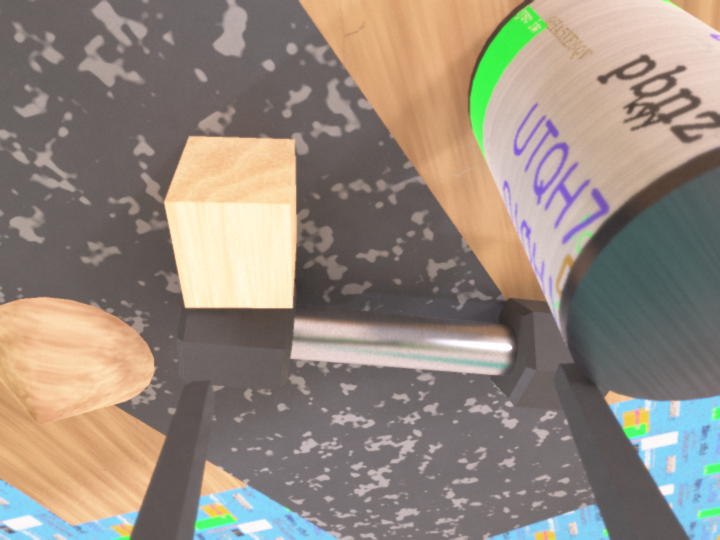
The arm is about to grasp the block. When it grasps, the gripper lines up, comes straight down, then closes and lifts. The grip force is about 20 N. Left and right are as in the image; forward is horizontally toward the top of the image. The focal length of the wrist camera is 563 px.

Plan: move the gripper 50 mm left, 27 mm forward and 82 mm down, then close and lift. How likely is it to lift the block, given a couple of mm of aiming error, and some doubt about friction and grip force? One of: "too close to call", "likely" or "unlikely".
unlikely

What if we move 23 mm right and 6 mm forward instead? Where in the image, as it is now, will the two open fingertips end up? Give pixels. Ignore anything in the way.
(300, 370) and (648, 353)

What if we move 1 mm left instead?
(210, 388) and (553, 371)
